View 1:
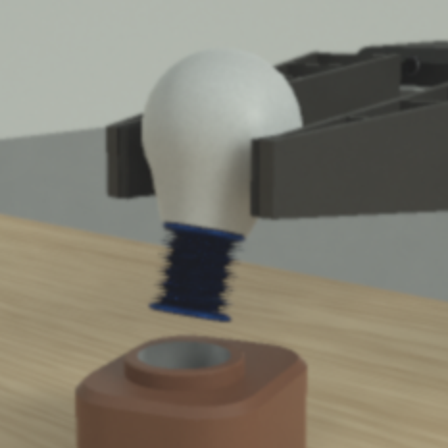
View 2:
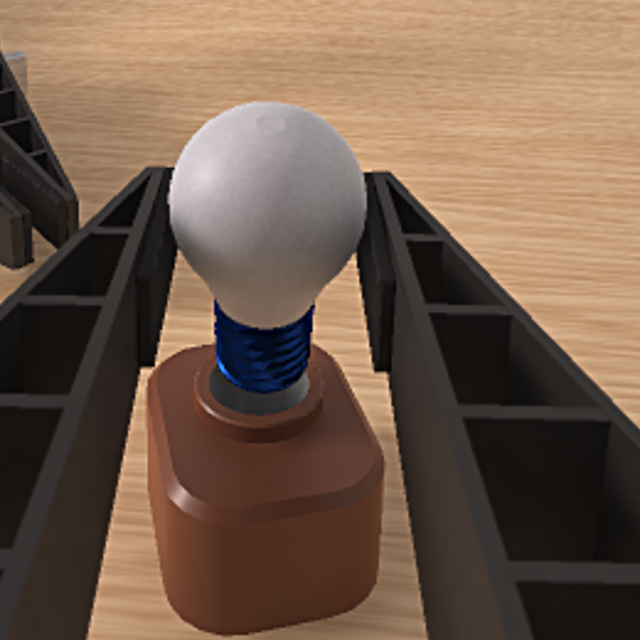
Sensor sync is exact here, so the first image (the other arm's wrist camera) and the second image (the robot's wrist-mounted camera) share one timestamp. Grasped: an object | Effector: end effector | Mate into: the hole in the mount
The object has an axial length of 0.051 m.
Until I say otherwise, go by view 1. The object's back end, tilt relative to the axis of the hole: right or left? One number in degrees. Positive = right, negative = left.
10
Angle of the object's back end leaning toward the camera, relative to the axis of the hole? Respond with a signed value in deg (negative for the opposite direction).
-13
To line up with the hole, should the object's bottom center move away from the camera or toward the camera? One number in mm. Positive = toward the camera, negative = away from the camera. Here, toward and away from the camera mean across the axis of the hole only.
2.1
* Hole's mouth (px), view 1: x=184, y=354
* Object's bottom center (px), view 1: x=189, y=315
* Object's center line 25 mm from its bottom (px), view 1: x=211, y=187
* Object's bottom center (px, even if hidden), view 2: x=262, y=354
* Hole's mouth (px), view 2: x=258, y=381
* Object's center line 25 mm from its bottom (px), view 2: x=266, y=252
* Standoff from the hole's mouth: 7.2 mm
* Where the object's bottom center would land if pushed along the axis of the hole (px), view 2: x=261, y=390
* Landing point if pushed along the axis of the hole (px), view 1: x=189, y=351
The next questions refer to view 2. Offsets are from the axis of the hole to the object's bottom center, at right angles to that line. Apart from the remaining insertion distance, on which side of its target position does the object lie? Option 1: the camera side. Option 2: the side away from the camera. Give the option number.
1
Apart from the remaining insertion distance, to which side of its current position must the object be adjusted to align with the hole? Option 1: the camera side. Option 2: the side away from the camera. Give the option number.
2
